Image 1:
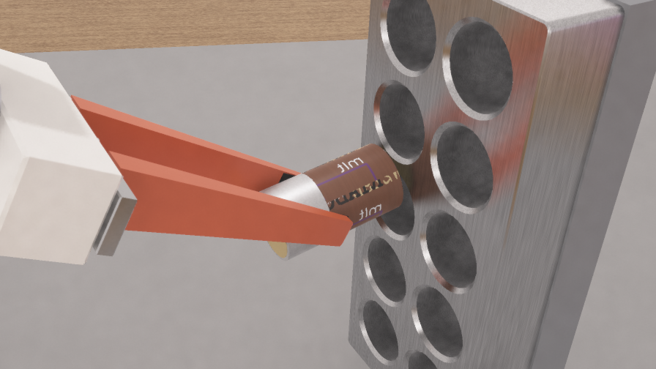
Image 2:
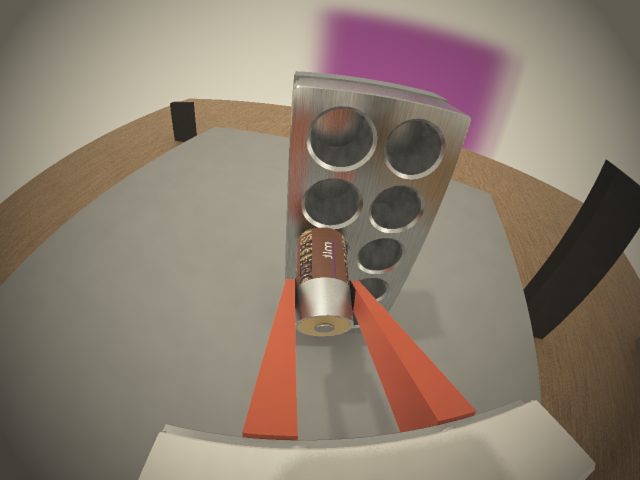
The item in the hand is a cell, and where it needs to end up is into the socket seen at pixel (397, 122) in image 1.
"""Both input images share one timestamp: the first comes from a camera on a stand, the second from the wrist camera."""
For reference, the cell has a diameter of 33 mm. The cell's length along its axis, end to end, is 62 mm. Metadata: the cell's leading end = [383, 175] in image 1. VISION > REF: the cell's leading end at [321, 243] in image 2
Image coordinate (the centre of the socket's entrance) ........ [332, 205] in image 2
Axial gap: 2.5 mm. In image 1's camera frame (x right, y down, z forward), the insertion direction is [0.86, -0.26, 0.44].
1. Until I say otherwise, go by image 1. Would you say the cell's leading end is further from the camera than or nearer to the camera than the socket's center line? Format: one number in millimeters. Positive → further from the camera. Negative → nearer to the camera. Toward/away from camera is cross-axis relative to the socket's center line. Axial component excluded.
21.0

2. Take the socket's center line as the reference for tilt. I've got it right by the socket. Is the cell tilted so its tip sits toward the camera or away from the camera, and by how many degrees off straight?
Tip toward the camera, 4.5°

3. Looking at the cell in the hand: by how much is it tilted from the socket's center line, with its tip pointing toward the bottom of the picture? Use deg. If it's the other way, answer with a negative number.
-6.8

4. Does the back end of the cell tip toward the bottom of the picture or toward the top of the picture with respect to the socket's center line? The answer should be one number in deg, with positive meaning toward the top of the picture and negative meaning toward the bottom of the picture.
-6.8

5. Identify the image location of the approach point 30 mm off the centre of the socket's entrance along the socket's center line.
[341, 138]

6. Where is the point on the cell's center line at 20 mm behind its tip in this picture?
[347, 191]

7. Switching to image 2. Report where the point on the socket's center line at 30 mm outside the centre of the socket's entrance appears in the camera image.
[336, 237]

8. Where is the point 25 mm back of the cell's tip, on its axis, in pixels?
[322, 273]

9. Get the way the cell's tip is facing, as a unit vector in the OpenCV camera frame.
[-0.01, -0.77, 0.64]

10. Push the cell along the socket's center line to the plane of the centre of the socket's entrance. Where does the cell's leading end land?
[320, 240]

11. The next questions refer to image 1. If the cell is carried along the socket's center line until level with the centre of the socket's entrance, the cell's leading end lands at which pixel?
[387, 174]
